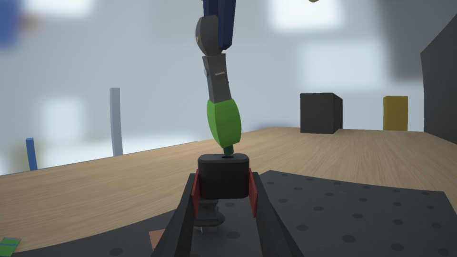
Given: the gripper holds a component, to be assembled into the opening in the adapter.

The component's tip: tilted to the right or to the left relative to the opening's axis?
right
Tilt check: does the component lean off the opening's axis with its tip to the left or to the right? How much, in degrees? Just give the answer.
7 deg right
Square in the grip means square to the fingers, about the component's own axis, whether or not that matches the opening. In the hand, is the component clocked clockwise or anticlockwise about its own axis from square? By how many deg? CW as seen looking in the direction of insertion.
Hard to tell from this view: somewhere between 39 deg clockwise and 6 deg anticlockwise. I'd look again from closer, or from another side.
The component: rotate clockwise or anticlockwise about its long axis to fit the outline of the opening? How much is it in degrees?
Can't tell exactly from this view: probably between 38 deg clockwise and 6 deg anticlockwise. I'd look again from closer, or from another side.
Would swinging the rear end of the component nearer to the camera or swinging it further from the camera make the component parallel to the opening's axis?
further
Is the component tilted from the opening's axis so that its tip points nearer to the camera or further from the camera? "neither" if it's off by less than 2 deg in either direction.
further
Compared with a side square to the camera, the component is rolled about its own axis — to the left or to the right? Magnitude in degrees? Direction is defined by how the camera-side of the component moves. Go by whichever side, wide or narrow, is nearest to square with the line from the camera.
Unclear from this view: somewhere between 6 deg left and 38 deg right. A closer look or another angle would help.
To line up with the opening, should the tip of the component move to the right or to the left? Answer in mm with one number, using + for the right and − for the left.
-1
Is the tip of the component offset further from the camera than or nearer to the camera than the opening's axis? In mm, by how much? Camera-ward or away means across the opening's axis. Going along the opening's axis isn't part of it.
Can't tell exactly from this view: probably between 4 mm further and 14 mm further. A closer look or another angle would help.
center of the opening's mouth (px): [227, 157]
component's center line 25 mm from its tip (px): [224, 123]
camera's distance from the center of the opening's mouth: 15.0 cm
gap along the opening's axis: 1 mm
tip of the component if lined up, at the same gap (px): [227, 155]
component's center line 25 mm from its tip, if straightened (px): [228, 119]
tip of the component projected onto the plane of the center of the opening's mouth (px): [229, 154]
